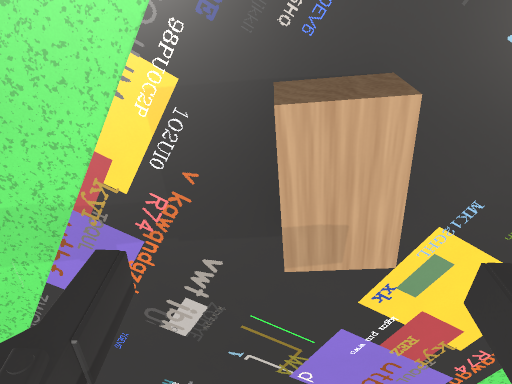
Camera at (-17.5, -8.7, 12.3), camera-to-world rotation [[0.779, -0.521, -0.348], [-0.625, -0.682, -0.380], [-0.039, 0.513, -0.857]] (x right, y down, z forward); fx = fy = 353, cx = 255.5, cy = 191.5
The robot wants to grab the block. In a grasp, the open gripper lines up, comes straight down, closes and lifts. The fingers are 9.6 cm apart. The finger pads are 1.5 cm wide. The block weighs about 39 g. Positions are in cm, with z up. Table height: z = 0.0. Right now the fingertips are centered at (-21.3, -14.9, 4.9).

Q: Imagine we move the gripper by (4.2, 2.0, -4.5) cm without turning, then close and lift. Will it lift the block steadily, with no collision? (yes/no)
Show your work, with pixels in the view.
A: Open fingertips: (215, 85) and (509, 91)
Their height above the table: 0.4 cm
Way in: clear.
The fingers overlap it by 2.2 cm from their tips.
Width at the pads: 3.9 cm
Once gripped, the pads press on it head-on.
Weight: about 39 g
Center of mass: (336, 177), 2.9 cm horizontally from the middle of where it's gripped
The pads can hold that.
Answer: yes
